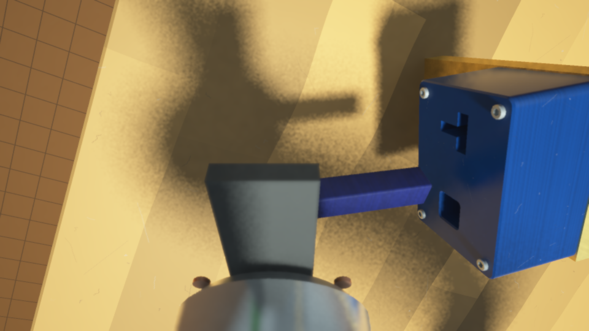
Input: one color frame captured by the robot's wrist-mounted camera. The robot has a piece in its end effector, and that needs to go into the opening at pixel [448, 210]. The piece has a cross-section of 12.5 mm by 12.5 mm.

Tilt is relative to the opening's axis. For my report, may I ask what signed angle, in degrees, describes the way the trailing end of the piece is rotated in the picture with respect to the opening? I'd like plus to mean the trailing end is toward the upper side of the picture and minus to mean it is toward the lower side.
+5°

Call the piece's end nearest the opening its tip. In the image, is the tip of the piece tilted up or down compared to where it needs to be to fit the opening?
down

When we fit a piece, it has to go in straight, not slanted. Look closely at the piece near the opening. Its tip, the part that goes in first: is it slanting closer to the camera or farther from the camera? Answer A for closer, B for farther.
B

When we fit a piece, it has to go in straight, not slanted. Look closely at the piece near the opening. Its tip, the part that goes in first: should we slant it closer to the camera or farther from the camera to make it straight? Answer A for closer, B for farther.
A

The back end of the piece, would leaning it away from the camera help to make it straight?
Yes

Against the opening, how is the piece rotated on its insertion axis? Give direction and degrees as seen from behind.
Clockwise 23°

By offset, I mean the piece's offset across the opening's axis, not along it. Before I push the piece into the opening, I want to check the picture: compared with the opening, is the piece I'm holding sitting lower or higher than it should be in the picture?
higher

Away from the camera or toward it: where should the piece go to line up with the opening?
Away from it

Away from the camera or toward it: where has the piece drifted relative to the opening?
Toward it

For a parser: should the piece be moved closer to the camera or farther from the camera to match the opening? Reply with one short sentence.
It should be moved farther from the camera.
